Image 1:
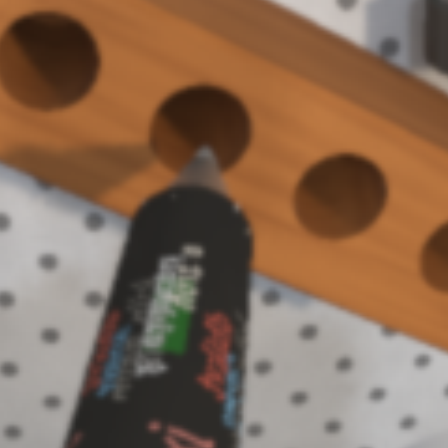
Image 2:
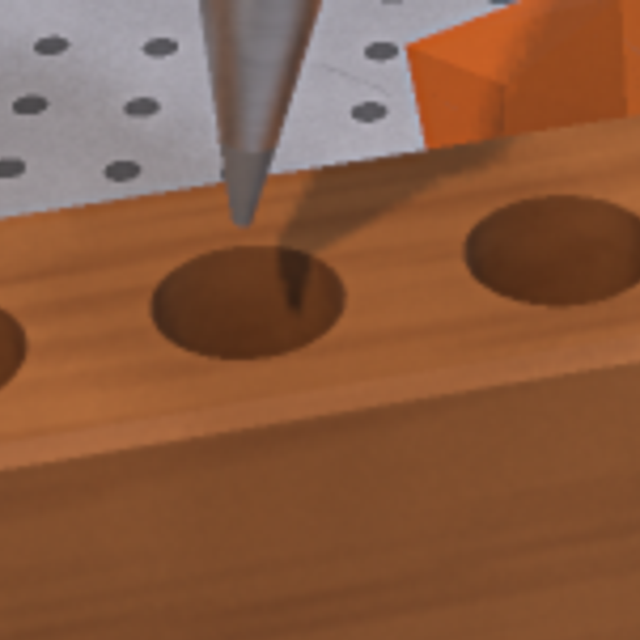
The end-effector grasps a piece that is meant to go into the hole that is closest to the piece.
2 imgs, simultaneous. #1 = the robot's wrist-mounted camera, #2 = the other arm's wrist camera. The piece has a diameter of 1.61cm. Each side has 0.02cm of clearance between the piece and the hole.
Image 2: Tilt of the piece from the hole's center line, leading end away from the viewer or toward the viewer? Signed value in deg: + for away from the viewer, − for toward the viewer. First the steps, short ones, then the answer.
Leading end at (241, 222)
10 mm back along its center line: (251, 101)
If it were straight, that would be at (231, 106)
The difference has a component of 5.2 px away from the viewer
At about 6.81 px/mm, that's 5.2 / 6.81 = 0.8 mm
Its rear end leans asin(0.8 / 10) = 5° that way, so its leading end points toward the viewer
=> -5

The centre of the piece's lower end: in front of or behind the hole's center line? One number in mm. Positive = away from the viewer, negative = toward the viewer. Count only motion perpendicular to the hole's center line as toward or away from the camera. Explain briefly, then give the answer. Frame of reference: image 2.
Image 2: leading end at (241, 222), hole at (248, 301)
Image 1: leading end at (205, 151), hole at (200, 132)
Let g be the gap along the axis, d the offset away from image 2's camera, and s the offset to the right in image 2
s ≈ 0.1 mm
In image 2 it looks 6.1 mm out along the axis: 0.84 g + 0.55 d = 6.1
In image 1 it looks 0.0 mm across the axis (right is positive): -0.75 d - 0.66 s = 0.0
Solving: g = 7.3 mm, d = -0.1 mm
=> -0.1

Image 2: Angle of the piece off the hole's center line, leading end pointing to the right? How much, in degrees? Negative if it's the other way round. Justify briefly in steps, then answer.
Leading end at (241, 222)
10 mm back along its center line: (251, 101)
If it were straight, that would be at (231, 106)
The difference has a component of 20.1 px to the right
At about 12.75 px/mm, that's 20.1 / 12.75 = 1.6 mm
Its rear end leans asin(1.6 / 10) = 9° that way, so its leading end points to the left
=> -9
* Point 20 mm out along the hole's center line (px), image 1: (215, 191)
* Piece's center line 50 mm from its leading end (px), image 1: (173, 338)
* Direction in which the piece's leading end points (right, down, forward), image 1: [0.17, -0.39, 0.90]
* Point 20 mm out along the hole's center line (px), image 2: (227, 72)
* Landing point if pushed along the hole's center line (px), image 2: (249, 301)
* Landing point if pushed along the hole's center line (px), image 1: (200, 131)

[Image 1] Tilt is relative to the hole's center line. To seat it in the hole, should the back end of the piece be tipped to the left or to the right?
right

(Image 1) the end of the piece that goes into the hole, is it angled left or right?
right
